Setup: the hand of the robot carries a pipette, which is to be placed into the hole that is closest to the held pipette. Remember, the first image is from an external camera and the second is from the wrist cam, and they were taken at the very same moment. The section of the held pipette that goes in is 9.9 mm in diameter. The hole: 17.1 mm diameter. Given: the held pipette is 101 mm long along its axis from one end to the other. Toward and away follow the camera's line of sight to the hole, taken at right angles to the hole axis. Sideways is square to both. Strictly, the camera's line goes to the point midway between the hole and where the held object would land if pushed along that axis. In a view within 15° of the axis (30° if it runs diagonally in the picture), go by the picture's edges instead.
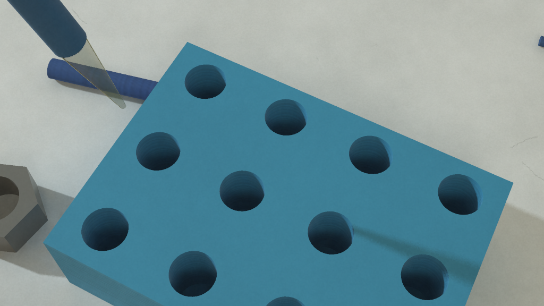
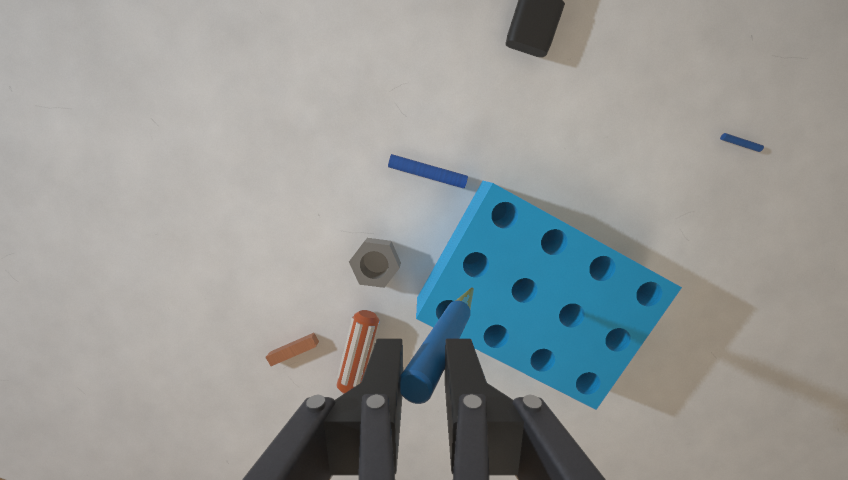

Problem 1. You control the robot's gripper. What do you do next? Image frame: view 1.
Tilt the pipette's tail end 15.9° to the right and 5.6° toward the viewer, pivoting on its tip. Move the pipette 7.8 mm to the right. Then slide it straight in.
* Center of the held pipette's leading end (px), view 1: (123, 106)
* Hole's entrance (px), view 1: (158, 151)
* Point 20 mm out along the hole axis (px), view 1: (151, 123)
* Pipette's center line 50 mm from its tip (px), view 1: (44, 12)
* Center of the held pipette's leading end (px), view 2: (472, 289)
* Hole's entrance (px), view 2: (475, 264)
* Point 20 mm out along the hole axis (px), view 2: (480, 273)
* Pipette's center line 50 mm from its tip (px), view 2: (452, 323)
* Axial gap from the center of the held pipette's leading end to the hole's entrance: 37.7 mm
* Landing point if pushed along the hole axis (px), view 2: (465, 270)
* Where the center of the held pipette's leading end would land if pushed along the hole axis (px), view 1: (139, 159)

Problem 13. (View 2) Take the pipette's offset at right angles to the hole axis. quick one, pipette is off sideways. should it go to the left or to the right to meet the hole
to the right

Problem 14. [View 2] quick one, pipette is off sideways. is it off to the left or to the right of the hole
to the left

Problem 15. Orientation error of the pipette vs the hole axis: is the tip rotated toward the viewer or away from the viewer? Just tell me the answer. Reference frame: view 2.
Away

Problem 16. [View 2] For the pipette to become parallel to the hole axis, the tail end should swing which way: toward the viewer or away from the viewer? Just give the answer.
Away

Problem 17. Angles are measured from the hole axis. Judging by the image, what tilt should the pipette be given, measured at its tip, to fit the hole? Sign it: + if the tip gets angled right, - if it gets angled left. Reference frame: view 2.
-15.0°

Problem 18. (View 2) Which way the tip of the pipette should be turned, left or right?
It should be turned to the left.
